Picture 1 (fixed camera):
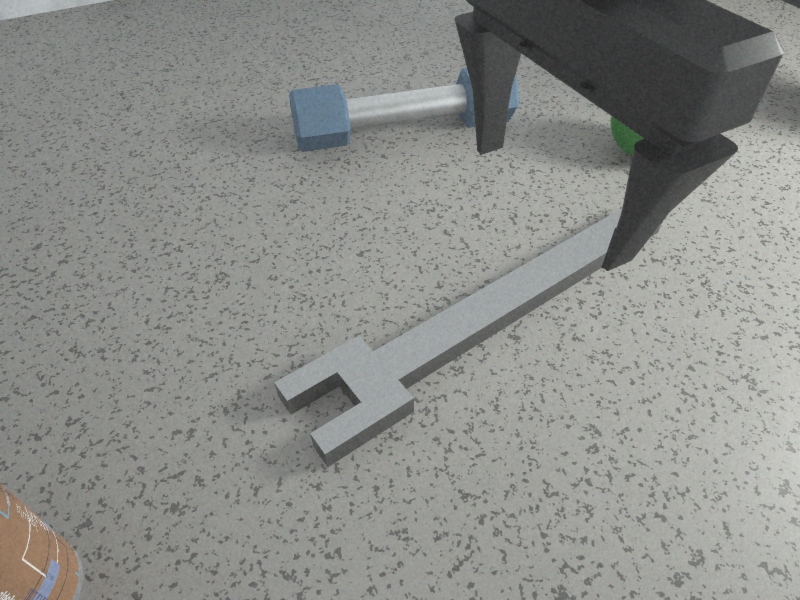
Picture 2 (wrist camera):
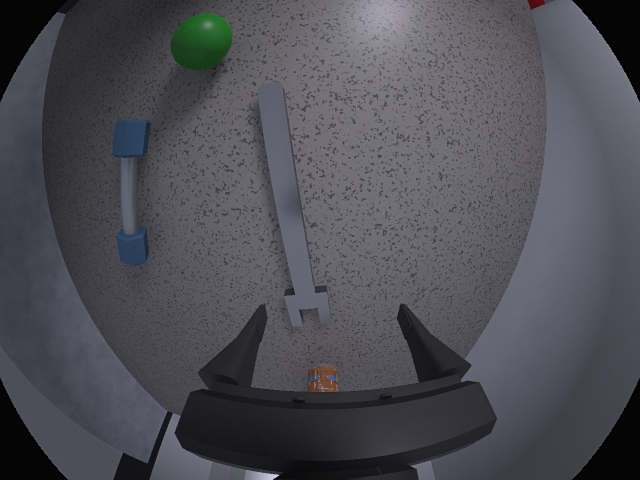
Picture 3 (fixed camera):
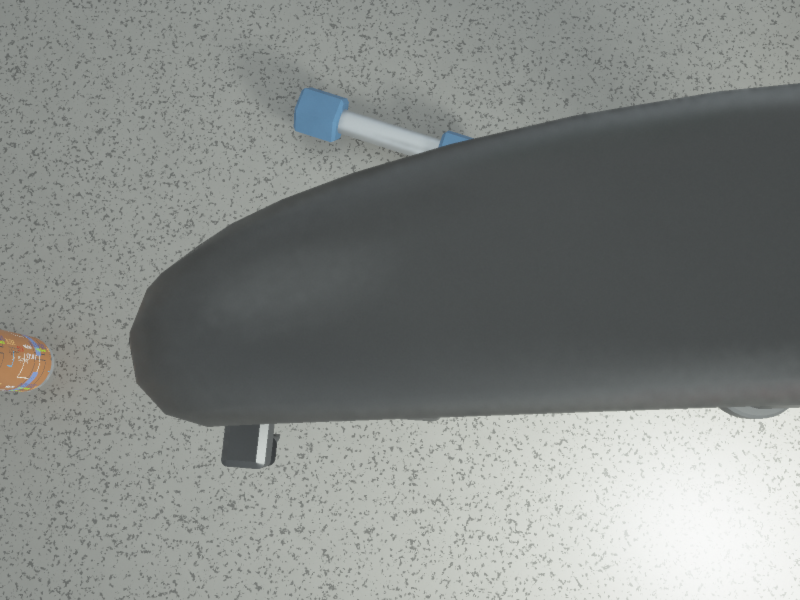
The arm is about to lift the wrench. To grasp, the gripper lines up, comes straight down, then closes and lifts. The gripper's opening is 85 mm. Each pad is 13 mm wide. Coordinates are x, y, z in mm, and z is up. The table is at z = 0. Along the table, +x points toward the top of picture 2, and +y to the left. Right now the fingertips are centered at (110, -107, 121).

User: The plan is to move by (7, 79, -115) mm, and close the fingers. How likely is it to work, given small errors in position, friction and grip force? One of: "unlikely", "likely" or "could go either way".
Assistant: unlikely

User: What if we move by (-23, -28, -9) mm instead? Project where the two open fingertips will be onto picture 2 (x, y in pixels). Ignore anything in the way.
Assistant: (311, 326) and (421, 321)

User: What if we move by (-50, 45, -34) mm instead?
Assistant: (234, 323) and (326, 328)
